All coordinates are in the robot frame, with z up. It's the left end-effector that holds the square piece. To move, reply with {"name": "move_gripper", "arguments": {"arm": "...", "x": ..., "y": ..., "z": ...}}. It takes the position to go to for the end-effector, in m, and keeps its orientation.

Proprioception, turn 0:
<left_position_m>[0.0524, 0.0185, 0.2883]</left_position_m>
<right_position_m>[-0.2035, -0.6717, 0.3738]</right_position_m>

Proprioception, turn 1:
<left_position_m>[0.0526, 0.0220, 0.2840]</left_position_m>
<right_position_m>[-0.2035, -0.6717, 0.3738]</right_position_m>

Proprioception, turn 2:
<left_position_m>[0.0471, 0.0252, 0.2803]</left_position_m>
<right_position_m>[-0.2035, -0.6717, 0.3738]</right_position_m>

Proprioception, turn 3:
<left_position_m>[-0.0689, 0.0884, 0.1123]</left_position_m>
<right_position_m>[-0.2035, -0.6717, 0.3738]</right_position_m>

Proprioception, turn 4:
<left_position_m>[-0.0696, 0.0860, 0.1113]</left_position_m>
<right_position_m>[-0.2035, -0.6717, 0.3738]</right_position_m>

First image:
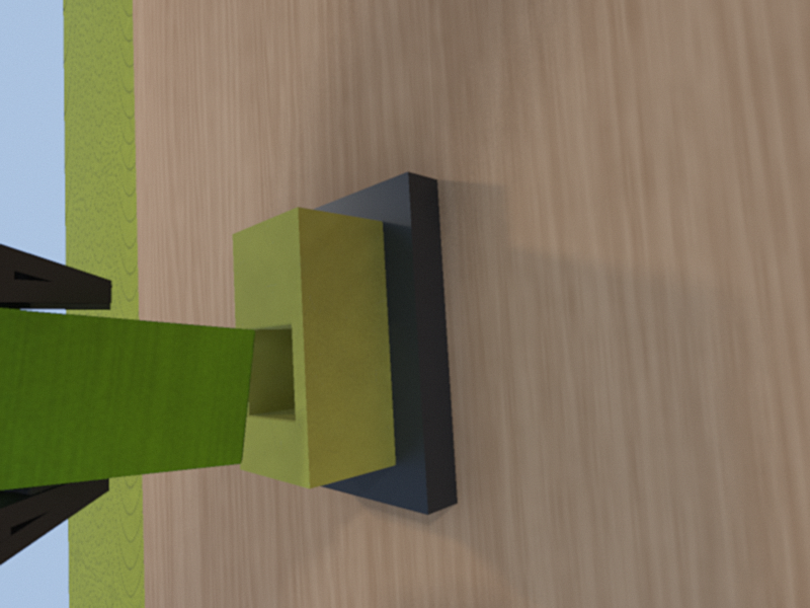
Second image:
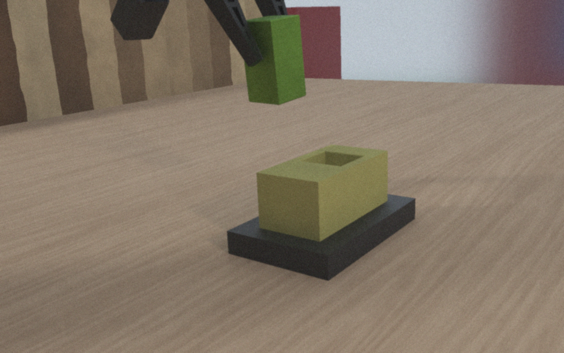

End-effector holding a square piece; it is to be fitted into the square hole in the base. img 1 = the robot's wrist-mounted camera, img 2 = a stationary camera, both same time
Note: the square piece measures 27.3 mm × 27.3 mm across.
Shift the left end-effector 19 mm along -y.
{"name": "move_gripper", "arguments": {"arm": "left", "x": -0.0696, "y": 0.0670, "z": 0.1113}}

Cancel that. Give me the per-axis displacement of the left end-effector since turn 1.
[-0.1222, 0.0640, -0.1727]
